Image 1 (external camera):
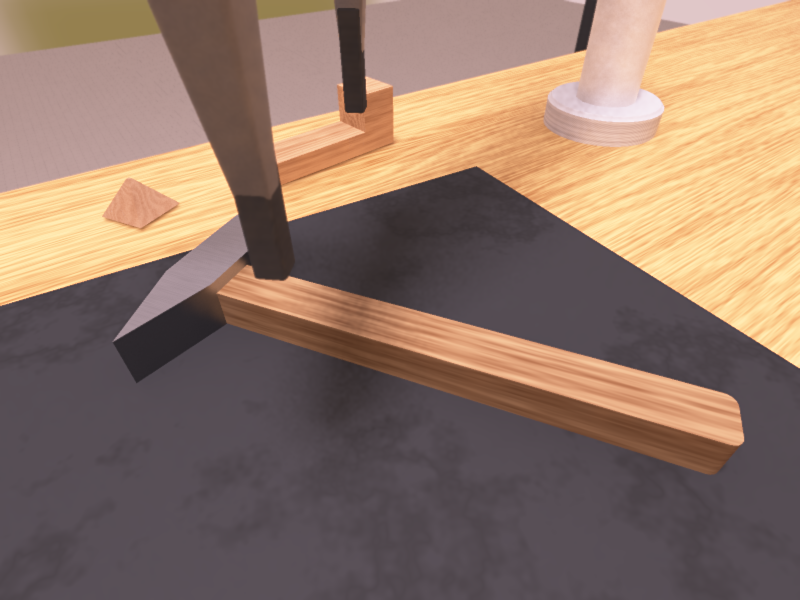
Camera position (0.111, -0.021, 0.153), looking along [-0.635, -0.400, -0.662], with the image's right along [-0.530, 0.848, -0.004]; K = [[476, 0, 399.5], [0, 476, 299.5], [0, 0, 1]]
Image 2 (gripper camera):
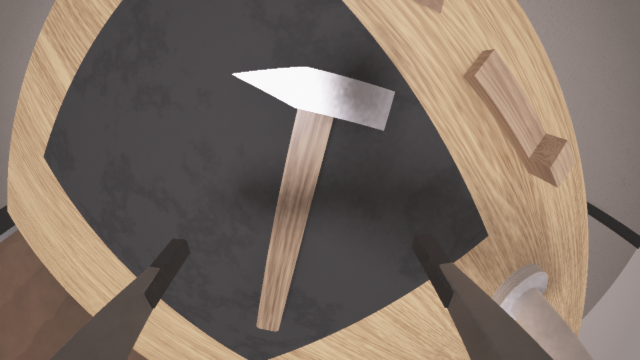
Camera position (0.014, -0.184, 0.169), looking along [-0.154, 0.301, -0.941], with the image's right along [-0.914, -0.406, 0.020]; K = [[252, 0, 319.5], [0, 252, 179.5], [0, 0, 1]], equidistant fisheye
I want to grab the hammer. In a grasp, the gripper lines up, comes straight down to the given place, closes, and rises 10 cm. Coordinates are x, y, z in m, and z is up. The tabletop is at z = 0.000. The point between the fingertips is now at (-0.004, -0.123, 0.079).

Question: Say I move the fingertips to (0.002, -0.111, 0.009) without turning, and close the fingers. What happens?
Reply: It swings in the fingers, since they grip too far from its center of mass.

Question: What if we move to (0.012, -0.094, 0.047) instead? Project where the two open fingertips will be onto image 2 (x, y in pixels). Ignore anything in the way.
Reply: (181, 242) and (345, 242)

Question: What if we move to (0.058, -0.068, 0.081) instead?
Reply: (99, 267) and (243, 288)
